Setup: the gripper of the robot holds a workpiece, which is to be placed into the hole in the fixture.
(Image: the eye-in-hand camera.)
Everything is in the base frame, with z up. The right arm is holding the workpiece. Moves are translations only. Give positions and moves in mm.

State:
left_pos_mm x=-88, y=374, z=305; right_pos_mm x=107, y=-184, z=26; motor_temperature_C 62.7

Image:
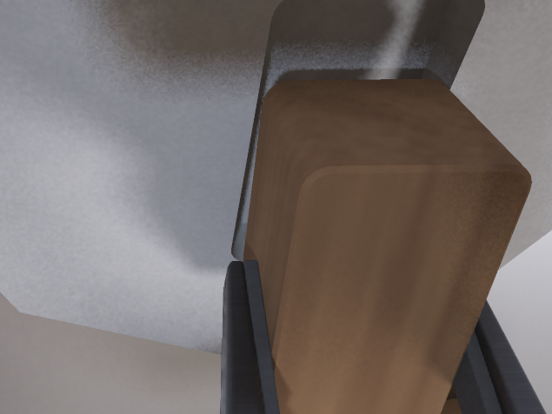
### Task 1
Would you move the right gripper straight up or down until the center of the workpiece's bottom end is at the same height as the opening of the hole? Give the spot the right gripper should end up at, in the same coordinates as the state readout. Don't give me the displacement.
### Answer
x=107, y=-184, z=19
